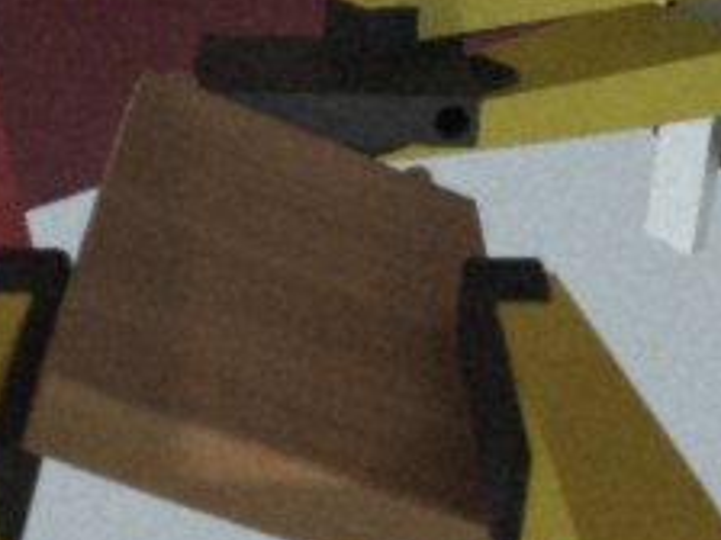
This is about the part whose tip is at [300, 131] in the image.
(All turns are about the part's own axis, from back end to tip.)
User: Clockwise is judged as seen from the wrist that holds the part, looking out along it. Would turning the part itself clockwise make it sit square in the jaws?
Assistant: no
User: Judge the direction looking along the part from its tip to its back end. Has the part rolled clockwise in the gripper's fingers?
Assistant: no
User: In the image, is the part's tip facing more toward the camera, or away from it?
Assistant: away
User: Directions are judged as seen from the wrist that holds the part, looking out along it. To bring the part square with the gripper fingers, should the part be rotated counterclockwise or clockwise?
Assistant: counterclockwise
